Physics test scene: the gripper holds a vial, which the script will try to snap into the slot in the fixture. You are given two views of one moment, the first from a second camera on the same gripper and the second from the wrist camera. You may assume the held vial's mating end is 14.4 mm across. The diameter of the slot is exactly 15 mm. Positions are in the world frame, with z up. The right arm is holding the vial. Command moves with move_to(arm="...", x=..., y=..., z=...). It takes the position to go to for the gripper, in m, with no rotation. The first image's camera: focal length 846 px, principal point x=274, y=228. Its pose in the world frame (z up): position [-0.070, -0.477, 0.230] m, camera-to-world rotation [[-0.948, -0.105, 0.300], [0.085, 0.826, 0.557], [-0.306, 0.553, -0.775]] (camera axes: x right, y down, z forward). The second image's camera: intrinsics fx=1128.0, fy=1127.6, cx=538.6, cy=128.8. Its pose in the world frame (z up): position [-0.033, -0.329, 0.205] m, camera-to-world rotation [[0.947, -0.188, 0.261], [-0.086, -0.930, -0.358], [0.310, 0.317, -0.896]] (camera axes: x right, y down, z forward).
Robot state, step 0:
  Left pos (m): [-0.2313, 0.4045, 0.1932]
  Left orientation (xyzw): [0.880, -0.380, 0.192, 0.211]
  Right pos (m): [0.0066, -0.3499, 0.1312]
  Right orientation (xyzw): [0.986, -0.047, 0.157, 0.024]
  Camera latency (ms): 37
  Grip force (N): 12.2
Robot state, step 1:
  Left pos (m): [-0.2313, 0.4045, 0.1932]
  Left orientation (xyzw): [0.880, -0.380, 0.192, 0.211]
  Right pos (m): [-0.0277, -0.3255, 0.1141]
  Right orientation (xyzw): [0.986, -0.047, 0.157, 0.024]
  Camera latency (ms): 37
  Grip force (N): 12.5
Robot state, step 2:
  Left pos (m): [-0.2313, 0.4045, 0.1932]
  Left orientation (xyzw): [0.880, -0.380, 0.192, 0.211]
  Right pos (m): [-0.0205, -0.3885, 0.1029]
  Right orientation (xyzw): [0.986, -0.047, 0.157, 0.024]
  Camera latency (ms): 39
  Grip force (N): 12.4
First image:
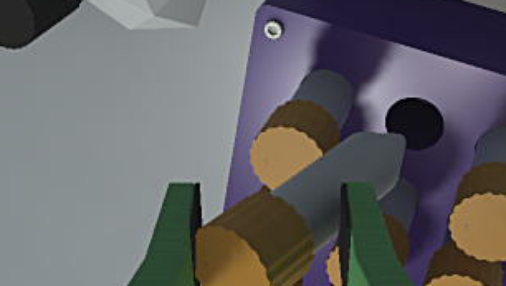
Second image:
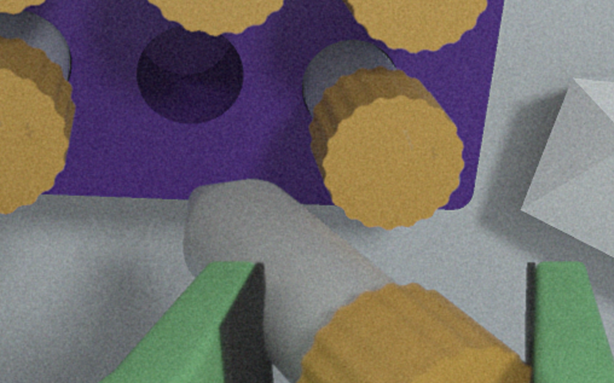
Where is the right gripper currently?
[-0.0205, -0.3885, 0.1029]
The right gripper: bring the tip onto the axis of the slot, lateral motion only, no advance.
move_to(arm="right", x=-0.0194, y=-0.3795, z=0.1029)
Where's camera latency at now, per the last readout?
39 ms
